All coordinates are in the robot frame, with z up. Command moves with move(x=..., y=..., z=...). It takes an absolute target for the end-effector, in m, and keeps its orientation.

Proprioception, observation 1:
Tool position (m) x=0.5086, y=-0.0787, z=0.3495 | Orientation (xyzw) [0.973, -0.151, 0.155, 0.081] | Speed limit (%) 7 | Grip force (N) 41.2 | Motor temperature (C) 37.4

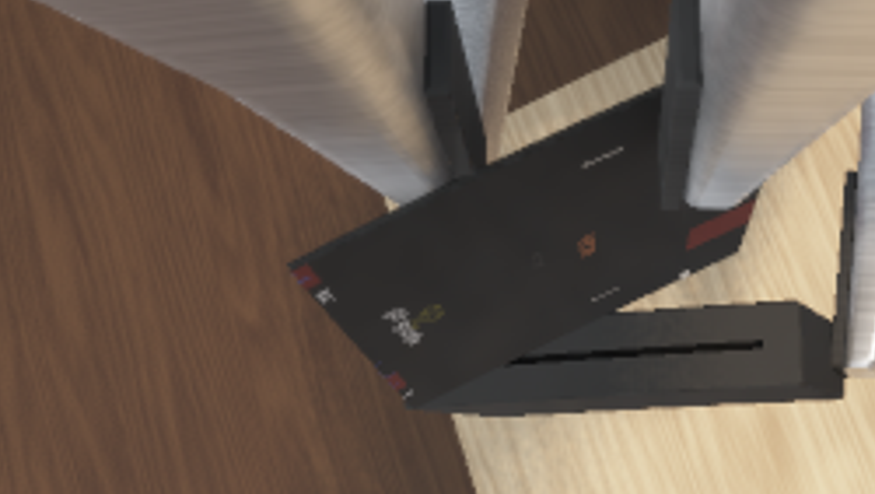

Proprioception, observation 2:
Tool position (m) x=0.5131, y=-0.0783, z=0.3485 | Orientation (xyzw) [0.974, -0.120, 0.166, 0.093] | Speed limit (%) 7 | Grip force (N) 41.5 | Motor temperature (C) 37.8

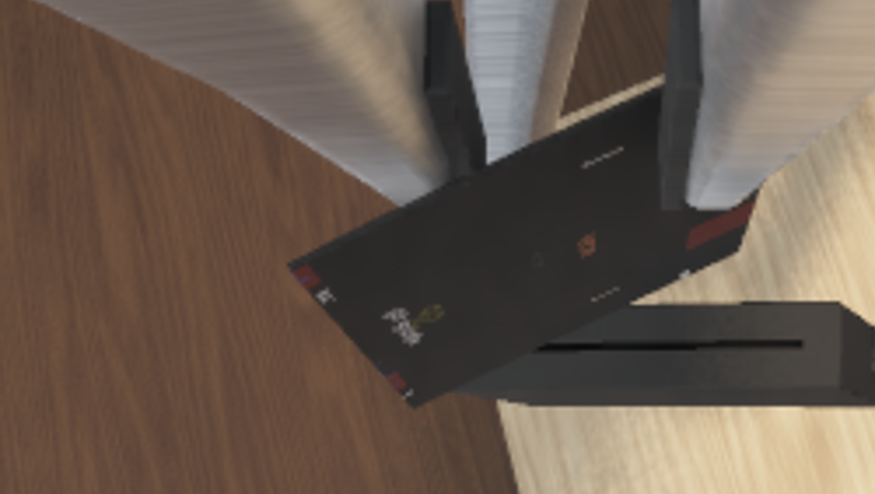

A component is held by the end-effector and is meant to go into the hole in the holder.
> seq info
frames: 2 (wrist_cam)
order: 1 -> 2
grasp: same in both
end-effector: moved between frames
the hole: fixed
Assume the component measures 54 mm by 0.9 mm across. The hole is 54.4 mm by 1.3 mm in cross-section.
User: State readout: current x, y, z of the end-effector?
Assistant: x=0.5131, y=-0.0783, z=0.3485
